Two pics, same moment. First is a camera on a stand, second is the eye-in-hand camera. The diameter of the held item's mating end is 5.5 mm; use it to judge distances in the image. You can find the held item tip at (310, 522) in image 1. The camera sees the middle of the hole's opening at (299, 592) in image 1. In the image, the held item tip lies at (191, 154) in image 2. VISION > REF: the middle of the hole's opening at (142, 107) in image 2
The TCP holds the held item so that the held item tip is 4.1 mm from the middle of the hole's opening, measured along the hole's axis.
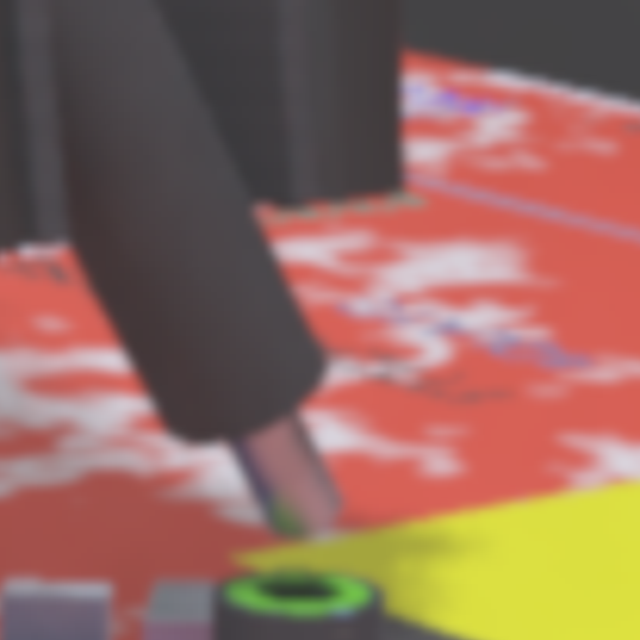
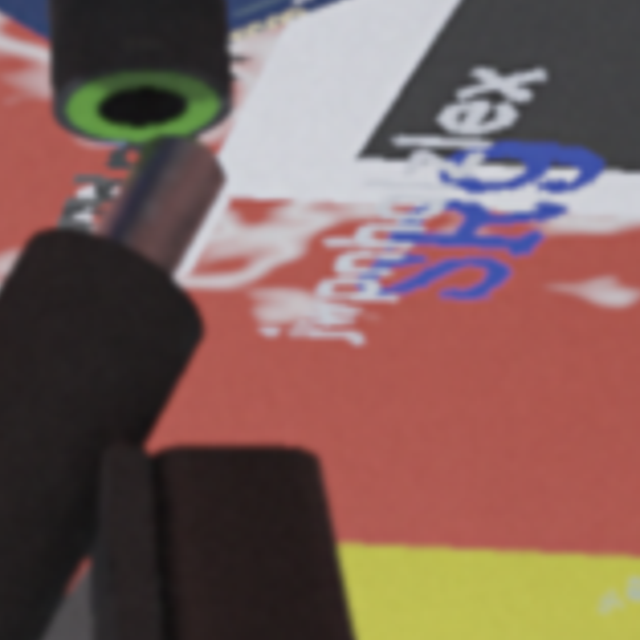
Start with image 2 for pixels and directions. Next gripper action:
Swing the held item's tail end 27.6° to the right and 10.0° away from the viewer, pivoting on its tip. Shift the held item 2.8 mm to the left and 1.2 mm away from the viewer. Then push it straight in.
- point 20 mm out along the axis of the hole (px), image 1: (303, 302)
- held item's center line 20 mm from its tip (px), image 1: (189, 282)
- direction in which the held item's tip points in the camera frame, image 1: [0.25, 0.75, 0.61]
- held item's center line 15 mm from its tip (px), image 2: (82, 344)
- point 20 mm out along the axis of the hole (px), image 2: (159, 409)
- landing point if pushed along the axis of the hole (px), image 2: (187, 95)
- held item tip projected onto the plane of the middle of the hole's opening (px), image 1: (309, 580)
